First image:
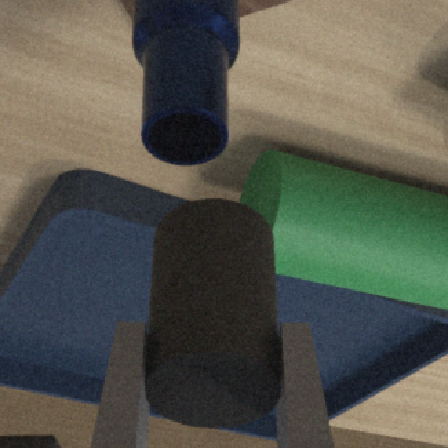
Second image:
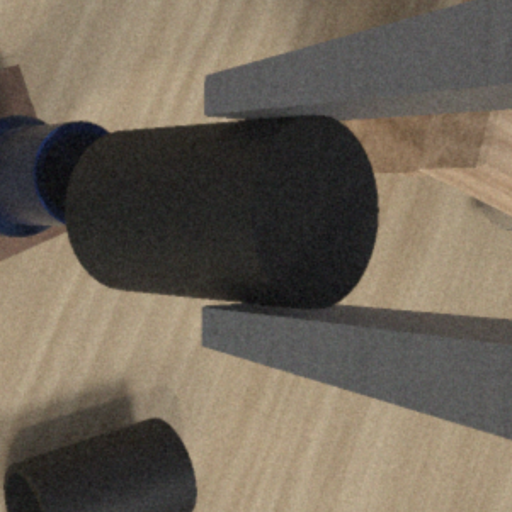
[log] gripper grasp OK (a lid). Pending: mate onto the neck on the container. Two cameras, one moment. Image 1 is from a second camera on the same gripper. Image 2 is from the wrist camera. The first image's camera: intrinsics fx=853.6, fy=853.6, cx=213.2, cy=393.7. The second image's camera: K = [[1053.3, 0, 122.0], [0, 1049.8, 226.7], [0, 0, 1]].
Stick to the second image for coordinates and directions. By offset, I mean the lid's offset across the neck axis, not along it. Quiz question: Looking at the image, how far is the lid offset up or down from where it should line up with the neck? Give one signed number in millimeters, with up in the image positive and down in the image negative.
-5 mm
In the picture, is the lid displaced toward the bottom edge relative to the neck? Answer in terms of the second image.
Yes
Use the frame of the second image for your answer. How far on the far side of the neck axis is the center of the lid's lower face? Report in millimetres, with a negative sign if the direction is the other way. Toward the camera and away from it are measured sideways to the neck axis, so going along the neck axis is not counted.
-3
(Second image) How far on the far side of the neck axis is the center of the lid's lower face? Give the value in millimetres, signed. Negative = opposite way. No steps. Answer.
-3
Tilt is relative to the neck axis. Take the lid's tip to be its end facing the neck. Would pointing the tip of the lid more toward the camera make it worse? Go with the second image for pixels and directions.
Yes
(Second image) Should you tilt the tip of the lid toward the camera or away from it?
away
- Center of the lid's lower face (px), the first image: x=213, y=242
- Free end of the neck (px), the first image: x=184, y=138
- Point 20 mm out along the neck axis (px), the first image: x=183, y=239
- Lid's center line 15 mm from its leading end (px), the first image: x=213, y=314
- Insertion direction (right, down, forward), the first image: [0.00, -0.91, 0.41]
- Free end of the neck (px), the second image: x=82, y=174
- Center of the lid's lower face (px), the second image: x=128, y=210
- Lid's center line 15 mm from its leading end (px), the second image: x=215, y=211
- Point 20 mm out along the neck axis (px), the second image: x=159, y=171
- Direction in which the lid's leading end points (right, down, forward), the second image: [-0.64, -0.02, 0.77]
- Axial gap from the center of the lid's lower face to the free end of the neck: 18 mm
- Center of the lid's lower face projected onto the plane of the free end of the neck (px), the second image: x=60, y=208
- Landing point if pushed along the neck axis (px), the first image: x=213, y=151
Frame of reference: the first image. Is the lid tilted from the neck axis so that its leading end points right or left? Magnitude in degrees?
0.6 degrees right
